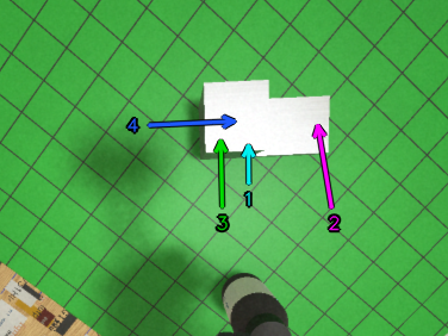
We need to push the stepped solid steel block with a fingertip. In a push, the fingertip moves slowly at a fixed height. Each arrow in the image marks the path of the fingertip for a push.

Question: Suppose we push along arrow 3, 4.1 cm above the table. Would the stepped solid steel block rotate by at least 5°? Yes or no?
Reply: Yes
